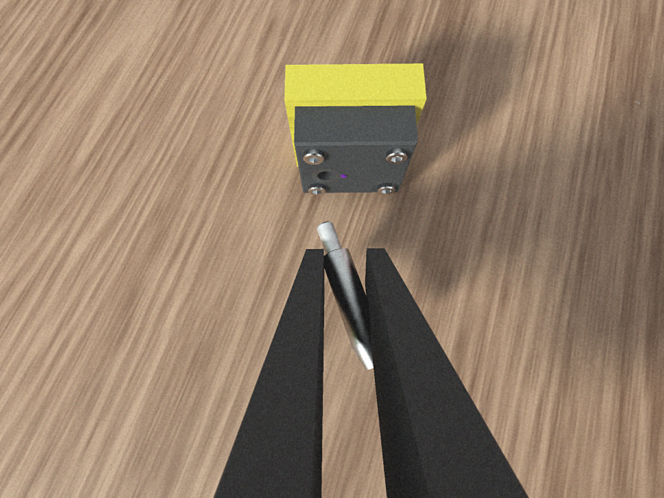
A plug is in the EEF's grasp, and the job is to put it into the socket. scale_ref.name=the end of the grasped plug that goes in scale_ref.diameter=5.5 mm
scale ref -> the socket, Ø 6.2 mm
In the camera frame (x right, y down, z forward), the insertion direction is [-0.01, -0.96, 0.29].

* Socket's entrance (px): (326, 175)
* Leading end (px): (324, 224)
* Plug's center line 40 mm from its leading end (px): (367, 345)
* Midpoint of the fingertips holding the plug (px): (344, 266)
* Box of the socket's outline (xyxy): [317, 171, 335, 180]
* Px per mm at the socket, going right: 2.9
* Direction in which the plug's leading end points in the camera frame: [-0.32, -0.90, 0.30]
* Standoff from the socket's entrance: 18.4 mm
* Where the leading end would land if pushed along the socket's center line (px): (324, 172)
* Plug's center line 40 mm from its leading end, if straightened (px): (324, 352)
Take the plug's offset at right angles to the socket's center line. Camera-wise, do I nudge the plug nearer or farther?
farther
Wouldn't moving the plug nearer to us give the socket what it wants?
No
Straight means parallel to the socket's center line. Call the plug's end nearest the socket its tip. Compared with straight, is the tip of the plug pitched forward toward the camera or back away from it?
The tip is pitched back away from the camera.
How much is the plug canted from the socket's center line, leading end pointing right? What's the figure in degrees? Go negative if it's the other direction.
-18
